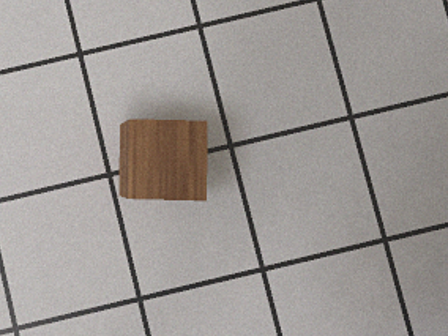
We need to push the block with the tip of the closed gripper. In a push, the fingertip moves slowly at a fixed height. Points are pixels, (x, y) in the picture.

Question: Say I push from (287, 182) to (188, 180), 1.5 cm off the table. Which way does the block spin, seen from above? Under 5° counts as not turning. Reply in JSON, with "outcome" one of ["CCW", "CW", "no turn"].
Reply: {"outcome": "CW"}
